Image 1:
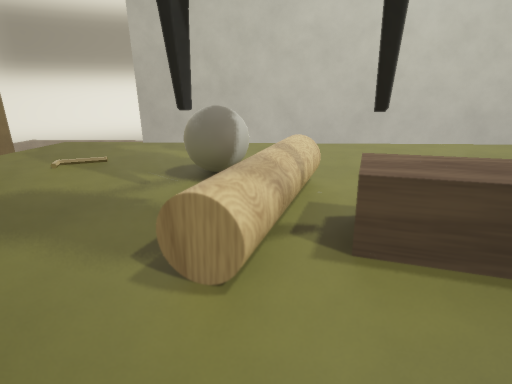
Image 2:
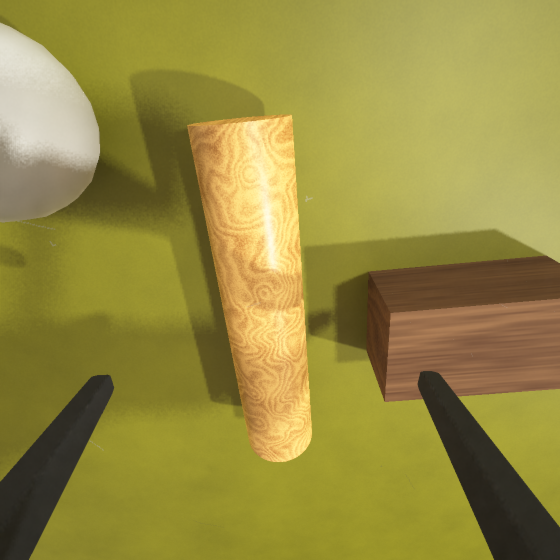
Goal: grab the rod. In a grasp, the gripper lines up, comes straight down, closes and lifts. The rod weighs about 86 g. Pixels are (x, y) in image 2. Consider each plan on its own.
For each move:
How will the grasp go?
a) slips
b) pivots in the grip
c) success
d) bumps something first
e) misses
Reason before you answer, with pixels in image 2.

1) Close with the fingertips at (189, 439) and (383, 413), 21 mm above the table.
Way in: clear.
The fingers overlap it by 14 mm from their tips.
Width at the pads: 33 mm
Once gripped, the pads press on it about 15° from head-on.
Weight: about 86 g
Center of mass: (264, 314), 69 mm horizontally from the middle of where it's gripped
The pads can hold that.
Answer: c

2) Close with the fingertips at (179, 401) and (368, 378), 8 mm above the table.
Way in: clear.
The fingers overlap it by 27 mm from their tips.
Width at the pads: 34 mm
Once gripped, the pads press on it about 5° from head-on.
Weight: about 86 g
Center of mass: (264, 314), 55 mm horizontally from the middle of where it's gripped
The pads can hold that.
Answer: c
